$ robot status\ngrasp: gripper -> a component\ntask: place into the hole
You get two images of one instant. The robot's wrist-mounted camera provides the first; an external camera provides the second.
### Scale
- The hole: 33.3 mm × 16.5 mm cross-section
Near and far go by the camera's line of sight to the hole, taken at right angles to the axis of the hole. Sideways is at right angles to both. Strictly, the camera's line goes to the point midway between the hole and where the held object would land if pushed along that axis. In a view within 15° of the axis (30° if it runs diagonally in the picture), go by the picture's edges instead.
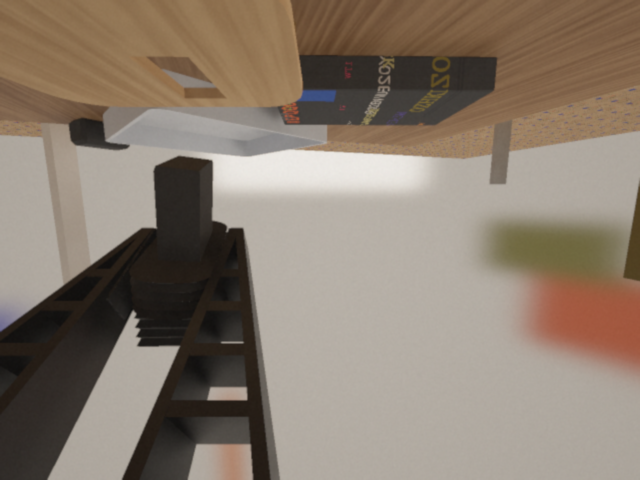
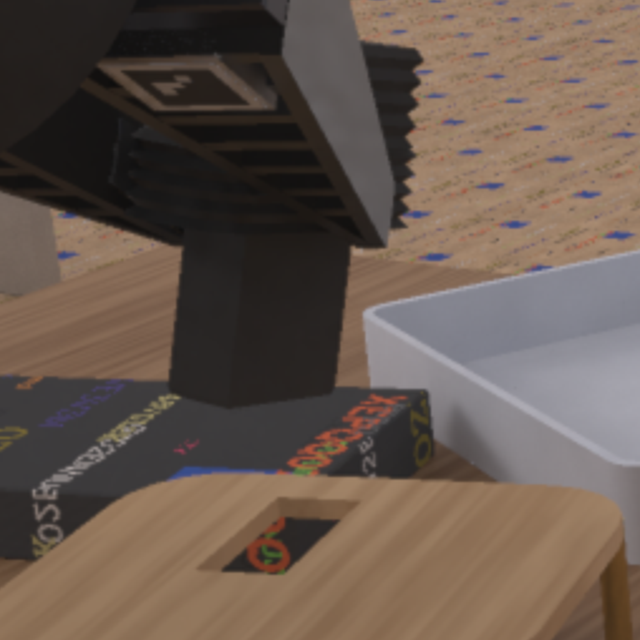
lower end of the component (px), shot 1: (187, 162)
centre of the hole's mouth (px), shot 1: (186, 81)
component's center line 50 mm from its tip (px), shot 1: (189, 290)
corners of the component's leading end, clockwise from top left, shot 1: (154, 165), (178, 155), (212, 159), (199, 170)
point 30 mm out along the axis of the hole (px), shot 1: (192, 173)
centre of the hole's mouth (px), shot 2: (280, 534)
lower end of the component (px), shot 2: (252, 394)
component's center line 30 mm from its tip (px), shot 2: (272, 218)
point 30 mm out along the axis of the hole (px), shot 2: (259, 369)
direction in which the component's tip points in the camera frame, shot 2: [-0.13, 0.98, 0.15]
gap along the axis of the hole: 26.7 mm
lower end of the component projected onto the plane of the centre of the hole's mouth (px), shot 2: (271, 541)
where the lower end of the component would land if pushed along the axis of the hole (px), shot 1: (182, 77)
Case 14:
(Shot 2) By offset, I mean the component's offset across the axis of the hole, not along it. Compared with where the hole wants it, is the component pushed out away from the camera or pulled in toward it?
Pulled in
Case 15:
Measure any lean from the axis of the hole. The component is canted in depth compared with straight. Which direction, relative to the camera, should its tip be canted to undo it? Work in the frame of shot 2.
Away from the camera
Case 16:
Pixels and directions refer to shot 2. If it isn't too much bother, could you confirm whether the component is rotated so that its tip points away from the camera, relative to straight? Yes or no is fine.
No
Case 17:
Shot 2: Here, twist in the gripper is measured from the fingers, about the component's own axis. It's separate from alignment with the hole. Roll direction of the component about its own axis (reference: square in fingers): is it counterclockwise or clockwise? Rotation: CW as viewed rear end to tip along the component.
clockwise
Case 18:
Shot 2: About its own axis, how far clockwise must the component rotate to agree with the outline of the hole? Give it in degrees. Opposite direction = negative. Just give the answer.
-13
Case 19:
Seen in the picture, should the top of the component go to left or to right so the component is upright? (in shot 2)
left
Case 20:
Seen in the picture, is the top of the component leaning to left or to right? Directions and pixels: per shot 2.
right
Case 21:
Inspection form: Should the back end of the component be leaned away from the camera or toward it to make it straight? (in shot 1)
The back end should be leaned 15° toward the camera.
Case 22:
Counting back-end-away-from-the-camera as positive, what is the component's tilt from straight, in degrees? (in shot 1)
15 degrees
